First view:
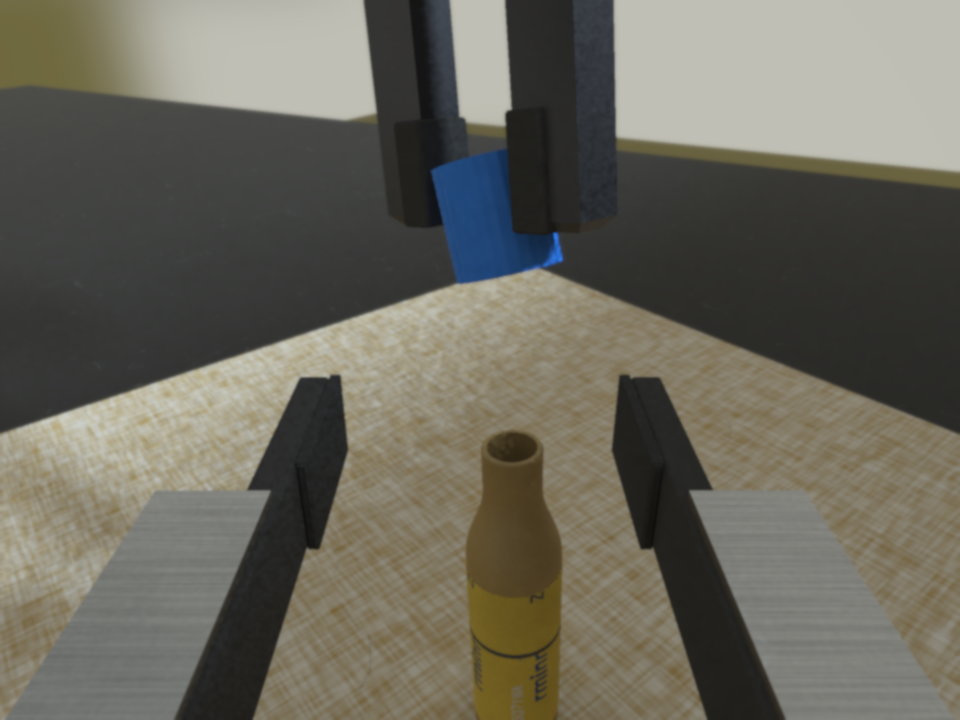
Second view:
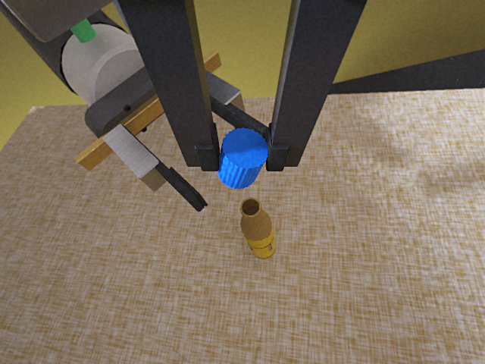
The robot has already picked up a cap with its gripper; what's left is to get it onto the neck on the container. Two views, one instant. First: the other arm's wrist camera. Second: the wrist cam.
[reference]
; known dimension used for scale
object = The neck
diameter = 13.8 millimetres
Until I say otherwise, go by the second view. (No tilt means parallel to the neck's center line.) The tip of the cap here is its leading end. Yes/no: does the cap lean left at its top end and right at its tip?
no
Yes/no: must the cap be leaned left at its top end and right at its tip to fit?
yes
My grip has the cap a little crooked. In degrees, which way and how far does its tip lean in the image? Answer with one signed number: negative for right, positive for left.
18°
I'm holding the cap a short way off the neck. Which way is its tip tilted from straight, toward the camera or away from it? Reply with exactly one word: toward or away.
away
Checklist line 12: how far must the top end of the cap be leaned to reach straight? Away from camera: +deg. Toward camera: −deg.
11°
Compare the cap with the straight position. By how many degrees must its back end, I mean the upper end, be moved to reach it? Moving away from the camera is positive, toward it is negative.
+11°
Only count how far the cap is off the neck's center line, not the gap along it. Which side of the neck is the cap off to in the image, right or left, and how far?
Left, 0.8 mm
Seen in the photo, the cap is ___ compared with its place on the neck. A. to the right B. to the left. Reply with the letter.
B
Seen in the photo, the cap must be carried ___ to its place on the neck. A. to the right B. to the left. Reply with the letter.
A
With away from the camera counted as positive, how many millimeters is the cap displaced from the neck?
1.3 mm
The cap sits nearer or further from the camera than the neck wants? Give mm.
Further, 1.3 mm.
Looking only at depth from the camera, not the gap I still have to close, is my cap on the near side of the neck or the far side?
It's on the far side.
